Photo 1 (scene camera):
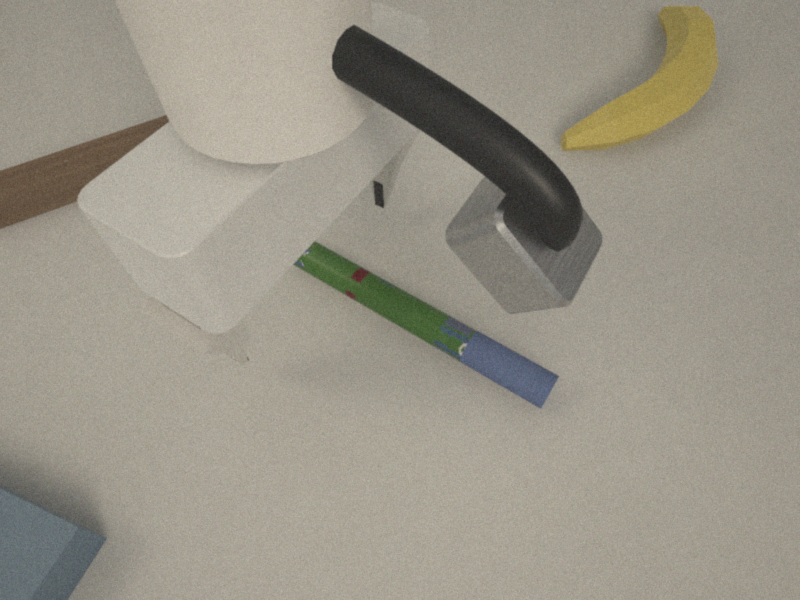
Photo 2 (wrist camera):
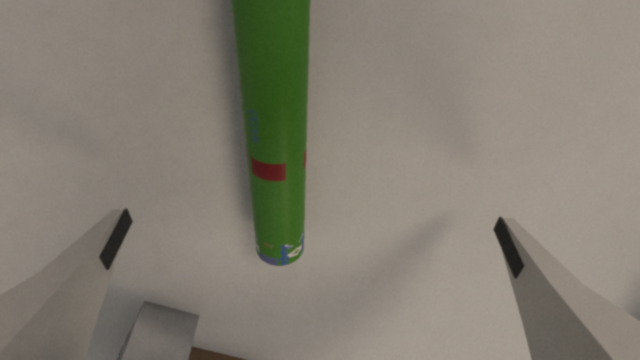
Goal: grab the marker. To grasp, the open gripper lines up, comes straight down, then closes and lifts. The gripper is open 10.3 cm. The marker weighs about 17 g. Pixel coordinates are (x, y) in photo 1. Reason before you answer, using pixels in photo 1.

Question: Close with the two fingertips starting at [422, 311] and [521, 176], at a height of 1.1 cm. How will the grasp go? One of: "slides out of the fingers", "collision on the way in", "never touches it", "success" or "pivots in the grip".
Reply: Way in: a finger hits the marker at [424, 312].
Answer: collision on the way in
